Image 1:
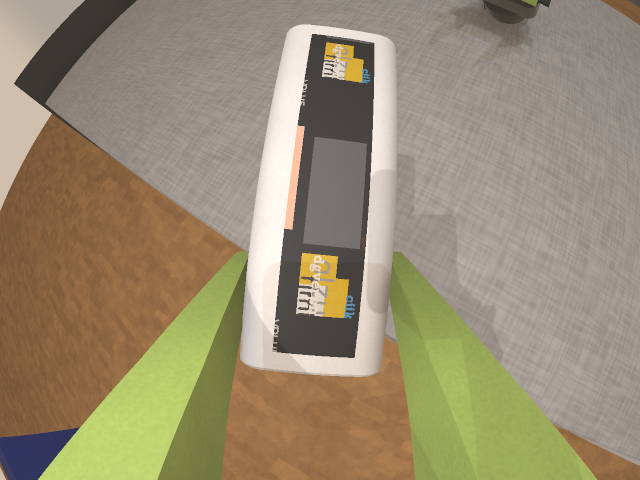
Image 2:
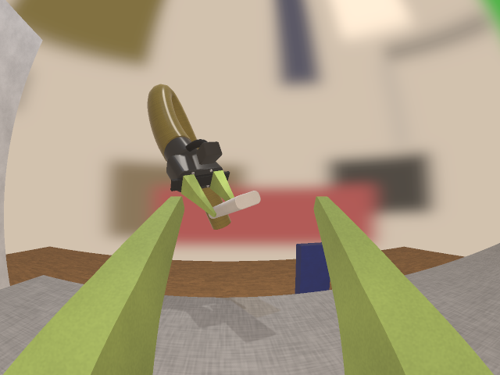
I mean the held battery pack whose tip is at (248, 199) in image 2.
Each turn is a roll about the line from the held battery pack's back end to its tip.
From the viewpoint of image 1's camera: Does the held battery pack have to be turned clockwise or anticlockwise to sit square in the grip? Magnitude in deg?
4.4 degrees anticlockwise
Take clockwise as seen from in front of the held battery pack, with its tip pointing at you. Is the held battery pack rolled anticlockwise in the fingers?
Yes
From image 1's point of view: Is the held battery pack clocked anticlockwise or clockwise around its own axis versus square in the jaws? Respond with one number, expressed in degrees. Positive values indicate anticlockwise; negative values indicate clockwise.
-4.4
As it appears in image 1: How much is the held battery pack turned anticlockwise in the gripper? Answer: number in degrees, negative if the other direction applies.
-4.4
